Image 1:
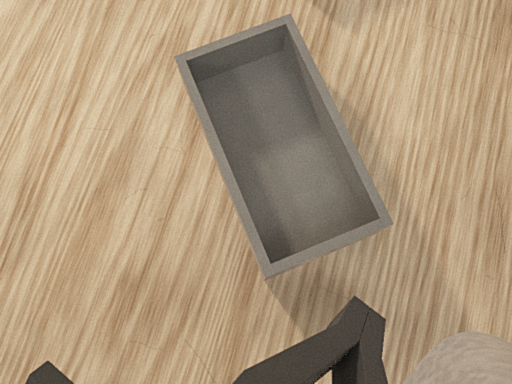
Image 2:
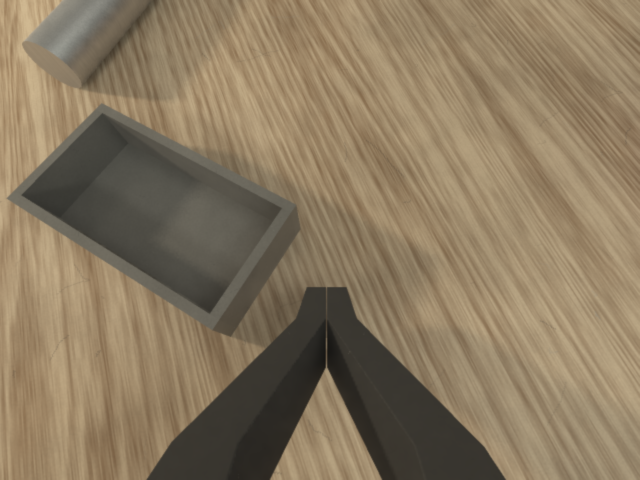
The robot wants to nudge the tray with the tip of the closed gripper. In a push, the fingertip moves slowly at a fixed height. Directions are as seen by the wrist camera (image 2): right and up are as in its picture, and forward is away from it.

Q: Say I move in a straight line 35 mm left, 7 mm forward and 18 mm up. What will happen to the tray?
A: It slides along with almost no turn.

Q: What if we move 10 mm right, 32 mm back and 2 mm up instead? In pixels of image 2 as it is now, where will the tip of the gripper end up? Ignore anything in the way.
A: (363, 323)

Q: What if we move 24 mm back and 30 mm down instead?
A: (328, 421)

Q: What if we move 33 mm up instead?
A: (326, 221)
